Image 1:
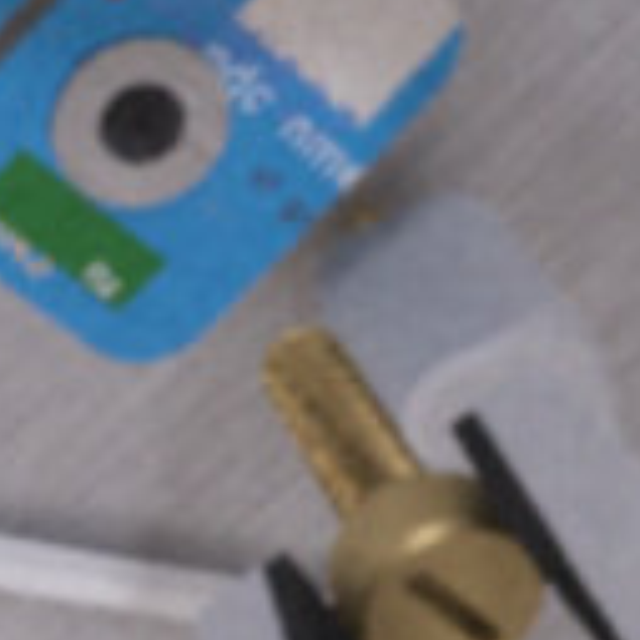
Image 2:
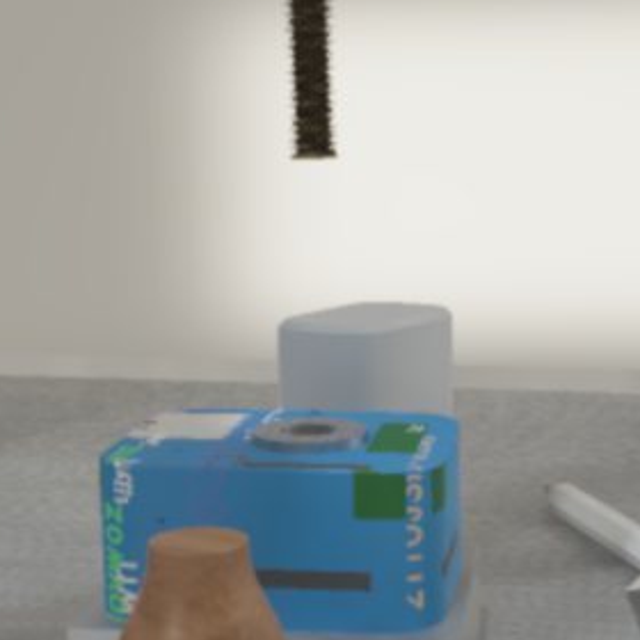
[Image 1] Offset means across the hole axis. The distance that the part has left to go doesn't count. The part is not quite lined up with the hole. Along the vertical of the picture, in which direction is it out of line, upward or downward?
Downward
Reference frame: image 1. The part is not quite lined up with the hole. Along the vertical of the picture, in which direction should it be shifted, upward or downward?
Upward
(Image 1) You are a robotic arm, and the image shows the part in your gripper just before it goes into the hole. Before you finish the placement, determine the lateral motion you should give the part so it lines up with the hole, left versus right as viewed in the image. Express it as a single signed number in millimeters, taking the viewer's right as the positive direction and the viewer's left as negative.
-3.3 mm
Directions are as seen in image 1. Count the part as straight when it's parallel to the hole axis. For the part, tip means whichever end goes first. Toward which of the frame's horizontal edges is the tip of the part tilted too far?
Toward the bottom edge
